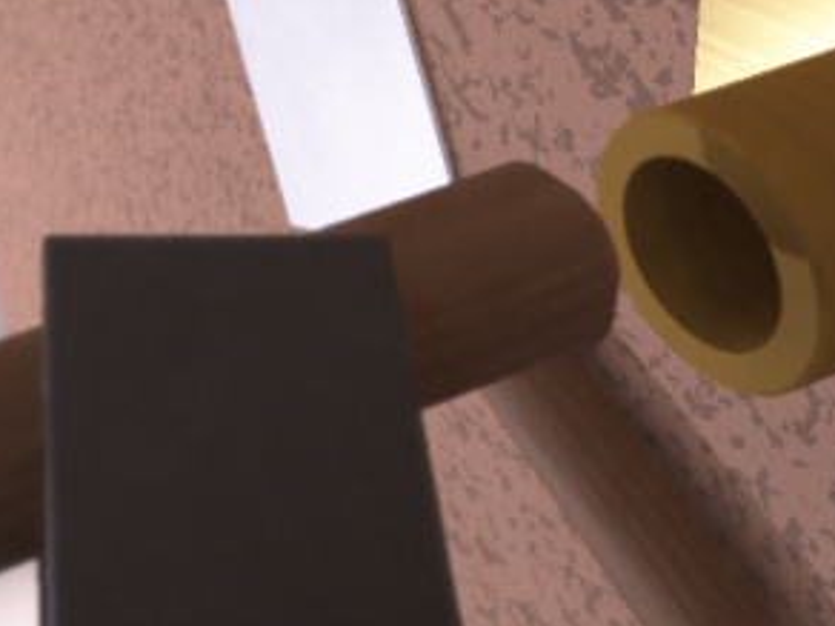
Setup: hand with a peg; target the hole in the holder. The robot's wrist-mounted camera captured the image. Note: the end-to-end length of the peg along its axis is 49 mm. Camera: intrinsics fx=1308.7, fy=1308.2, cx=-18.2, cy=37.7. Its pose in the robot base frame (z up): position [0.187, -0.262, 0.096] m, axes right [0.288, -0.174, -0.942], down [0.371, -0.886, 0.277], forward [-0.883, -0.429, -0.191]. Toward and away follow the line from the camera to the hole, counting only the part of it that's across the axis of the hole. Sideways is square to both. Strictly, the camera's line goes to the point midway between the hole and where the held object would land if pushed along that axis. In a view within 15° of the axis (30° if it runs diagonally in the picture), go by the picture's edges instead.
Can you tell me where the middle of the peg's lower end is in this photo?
(572, 243)
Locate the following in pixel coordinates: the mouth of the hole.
(696, 253)
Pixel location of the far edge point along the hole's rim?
(639, 272)
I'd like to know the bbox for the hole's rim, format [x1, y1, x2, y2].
[622, 155, 782, 354]
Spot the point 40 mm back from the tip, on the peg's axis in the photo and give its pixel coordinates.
(24, 444)
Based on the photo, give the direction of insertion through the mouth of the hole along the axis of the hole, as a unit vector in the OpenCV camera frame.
[0.94, -0.28, 0.19]
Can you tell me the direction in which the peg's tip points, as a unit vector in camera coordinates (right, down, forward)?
[0.94, -0.28, 0.20]
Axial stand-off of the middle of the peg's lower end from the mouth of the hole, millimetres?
8.5 mm
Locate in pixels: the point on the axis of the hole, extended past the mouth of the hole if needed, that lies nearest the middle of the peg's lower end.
(591, 292)
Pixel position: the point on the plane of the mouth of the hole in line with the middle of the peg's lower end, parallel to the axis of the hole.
(676, 205)
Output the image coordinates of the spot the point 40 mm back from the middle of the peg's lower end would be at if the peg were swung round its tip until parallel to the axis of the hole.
(22, 440)
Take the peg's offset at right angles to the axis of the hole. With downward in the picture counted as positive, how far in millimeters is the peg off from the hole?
-3.4 mm
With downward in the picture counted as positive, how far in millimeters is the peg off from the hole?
-3.4 mm
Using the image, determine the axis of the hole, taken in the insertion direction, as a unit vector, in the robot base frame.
[0.00, 0.00, -1.00]
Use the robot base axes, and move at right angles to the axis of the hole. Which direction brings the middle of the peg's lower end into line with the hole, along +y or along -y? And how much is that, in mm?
-y, 2.8 mm
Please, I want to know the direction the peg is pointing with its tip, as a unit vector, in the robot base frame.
[-0.01, 0.00, -1.00]
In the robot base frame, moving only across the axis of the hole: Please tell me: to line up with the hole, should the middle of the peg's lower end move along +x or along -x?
+x
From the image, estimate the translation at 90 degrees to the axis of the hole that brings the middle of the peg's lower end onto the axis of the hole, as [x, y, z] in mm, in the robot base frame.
[2.0, -2.8, 0.0]
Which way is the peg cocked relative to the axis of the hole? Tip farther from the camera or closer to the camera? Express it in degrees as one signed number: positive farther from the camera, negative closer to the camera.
0
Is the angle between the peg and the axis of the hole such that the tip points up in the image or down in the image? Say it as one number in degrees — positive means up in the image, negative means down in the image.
0
